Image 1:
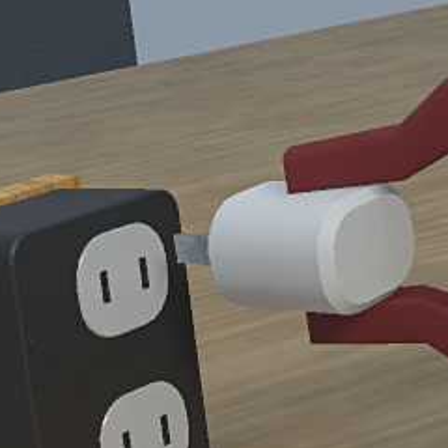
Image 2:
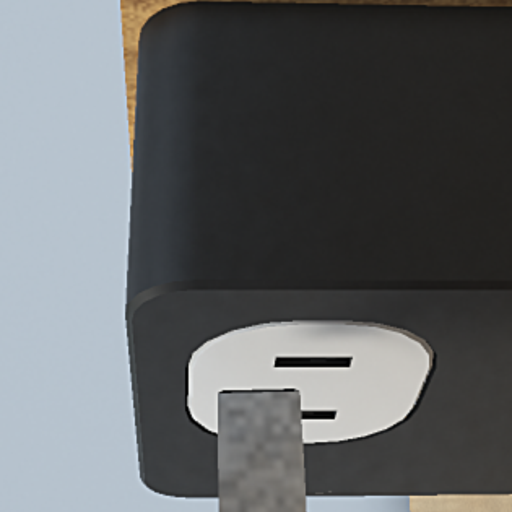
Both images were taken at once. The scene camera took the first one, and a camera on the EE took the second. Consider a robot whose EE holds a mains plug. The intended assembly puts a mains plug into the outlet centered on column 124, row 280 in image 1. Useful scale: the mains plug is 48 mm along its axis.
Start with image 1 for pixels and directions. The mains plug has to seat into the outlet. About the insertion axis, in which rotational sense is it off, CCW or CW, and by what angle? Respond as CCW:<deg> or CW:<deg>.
CCW:3

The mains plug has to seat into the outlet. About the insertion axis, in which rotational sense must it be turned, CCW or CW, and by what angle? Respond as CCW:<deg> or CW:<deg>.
CW:3

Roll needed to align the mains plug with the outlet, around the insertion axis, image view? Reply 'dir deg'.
cw 3

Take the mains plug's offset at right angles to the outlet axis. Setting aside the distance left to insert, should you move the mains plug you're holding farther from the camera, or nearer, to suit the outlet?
Nearer

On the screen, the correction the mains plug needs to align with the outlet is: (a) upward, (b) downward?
(b) downward

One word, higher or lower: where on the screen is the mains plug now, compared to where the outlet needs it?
higher
